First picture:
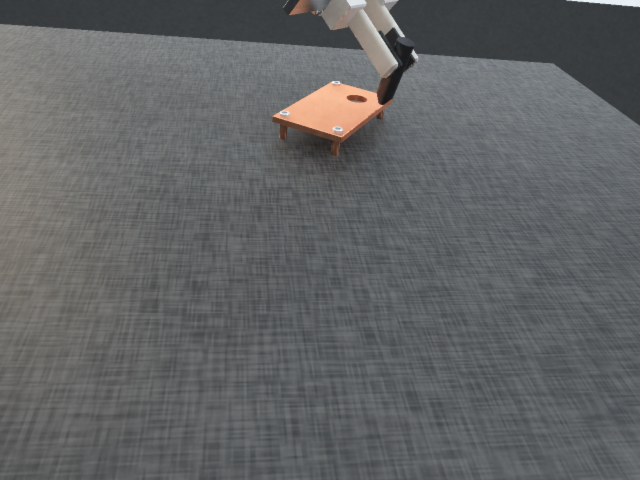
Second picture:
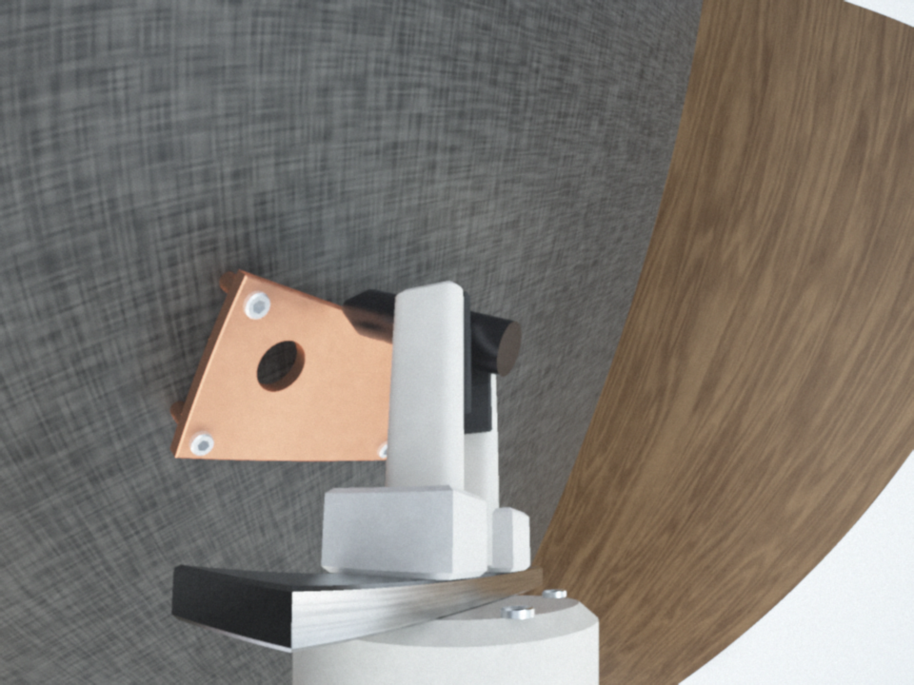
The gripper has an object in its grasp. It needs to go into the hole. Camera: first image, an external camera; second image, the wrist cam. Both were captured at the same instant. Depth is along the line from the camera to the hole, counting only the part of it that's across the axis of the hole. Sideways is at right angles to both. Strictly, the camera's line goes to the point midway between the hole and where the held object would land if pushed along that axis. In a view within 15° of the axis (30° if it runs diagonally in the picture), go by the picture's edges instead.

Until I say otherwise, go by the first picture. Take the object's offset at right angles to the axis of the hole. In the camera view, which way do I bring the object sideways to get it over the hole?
To the left
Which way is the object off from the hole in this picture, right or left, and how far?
Right, 17 mm
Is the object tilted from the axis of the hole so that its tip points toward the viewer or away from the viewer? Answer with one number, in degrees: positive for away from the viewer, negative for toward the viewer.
+8
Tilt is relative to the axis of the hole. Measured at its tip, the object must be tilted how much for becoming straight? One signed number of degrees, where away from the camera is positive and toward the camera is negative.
-8°
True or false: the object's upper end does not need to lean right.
true
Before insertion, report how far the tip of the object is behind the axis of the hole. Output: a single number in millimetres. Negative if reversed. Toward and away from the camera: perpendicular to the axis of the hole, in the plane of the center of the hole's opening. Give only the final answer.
-15
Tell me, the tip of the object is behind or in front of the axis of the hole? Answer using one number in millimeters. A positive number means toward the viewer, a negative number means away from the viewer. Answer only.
+15
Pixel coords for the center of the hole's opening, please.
x=356, y=98
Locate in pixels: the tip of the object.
x=381, y=103
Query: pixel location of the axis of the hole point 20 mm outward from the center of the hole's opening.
x=360, y=70
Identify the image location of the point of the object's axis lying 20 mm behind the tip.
x=391, y=77
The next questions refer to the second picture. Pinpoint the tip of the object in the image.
x=347, y=307
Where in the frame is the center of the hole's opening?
x=281, y=366
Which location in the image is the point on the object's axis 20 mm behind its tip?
x=411, y=323
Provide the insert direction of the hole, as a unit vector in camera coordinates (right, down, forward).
[-0.74, -0.44, 0.52]
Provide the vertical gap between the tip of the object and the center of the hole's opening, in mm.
4
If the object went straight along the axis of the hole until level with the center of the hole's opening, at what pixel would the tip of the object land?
x=337, y=300
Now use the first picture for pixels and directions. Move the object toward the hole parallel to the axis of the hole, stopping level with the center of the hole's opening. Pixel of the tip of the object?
x=380, y=109
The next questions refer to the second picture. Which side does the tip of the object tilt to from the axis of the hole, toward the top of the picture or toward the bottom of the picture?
down
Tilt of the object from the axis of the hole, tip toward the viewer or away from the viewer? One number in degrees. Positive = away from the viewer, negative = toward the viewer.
0
